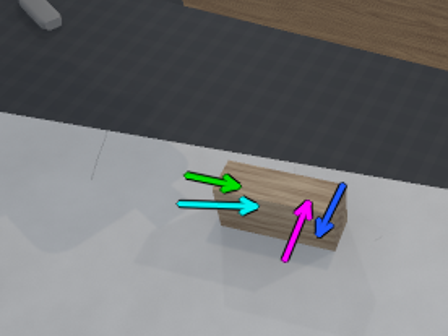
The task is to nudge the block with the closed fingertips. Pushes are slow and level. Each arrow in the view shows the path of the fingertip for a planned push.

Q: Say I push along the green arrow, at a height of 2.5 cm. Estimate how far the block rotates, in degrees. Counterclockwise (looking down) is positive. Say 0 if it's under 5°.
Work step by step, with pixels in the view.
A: The push goes from (187, 175) to (237, 186).
In the view, it goes mostly right.
The center of mass is at (281, 205). Projected to the push's height, it's at (280, 195).
The push's line passes through the center of mass.
Pushing right, through the center of mass, slides it with almost no turn.
Answer: 0
